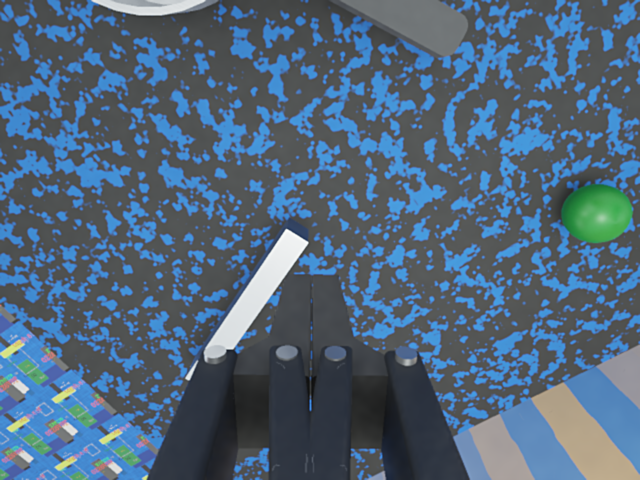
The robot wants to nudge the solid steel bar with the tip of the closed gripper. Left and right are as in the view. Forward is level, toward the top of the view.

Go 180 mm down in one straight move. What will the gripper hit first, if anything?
The table
